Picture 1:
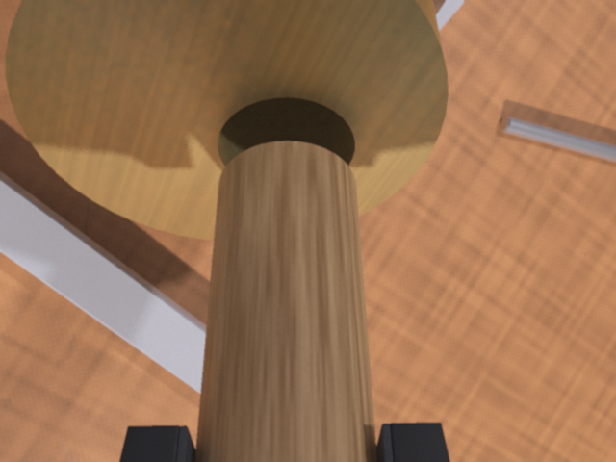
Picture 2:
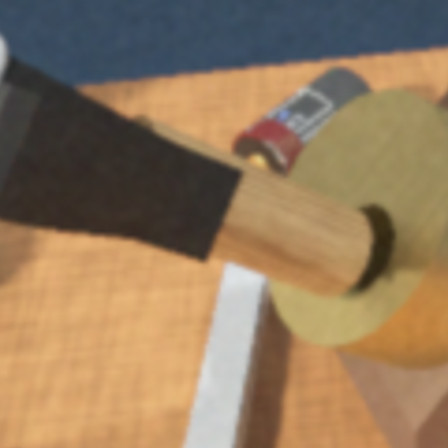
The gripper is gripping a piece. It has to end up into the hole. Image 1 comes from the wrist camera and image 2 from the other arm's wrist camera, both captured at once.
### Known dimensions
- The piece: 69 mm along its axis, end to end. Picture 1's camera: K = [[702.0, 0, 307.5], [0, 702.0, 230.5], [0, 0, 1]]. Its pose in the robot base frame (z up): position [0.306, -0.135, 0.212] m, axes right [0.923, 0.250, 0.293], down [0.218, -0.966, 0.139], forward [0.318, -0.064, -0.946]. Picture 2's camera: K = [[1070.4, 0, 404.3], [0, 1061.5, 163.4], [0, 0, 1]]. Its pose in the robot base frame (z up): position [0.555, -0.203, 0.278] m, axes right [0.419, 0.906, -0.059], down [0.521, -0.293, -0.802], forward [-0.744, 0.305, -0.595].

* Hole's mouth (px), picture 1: (286,148)
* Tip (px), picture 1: (287,190)
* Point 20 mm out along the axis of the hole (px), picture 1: (286,233)
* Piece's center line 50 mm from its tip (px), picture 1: (286,451)
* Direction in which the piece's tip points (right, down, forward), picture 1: [-0.01, -0.79, 0.62]
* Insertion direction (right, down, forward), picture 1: [-0.02, -0.80, 0.60]
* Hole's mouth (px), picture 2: (362,248)
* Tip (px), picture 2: (337,253)
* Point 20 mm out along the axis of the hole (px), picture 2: (307,227)
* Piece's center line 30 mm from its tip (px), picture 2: (251,217)
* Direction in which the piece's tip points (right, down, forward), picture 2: [0.70, 0.35, 0.63]
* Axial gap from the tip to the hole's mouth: 7.3 mm
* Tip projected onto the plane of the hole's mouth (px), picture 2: (357,260)
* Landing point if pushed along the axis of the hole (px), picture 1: (287,161)
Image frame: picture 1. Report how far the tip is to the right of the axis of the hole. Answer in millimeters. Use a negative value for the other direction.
0.2
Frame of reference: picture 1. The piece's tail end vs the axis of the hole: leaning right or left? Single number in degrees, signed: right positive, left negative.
-0.1
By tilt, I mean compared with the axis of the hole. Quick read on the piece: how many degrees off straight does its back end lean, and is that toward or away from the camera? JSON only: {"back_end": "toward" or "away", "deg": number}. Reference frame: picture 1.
{"back_end": "toward", "deg": 1.5}
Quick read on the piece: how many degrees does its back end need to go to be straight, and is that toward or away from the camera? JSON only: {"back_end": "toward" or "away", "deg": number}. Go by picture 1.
{"back_end": "away", "deg": 1.5}
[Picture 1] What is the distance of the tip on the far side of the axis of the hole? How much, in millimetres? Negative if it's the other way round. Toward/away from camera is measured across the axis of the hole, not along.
3.6
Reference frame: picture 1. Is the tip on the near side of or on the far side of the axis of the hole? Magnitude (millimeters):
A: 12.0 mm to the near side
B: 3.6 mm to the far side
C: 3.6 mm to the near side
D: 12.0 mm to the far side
B
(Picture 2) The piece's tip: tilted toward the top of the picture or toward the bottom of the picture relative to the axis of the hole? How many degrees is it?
Down, 1.5 degrees
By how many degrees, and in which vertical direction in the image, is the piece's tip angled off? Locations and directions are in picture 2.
1.5° down
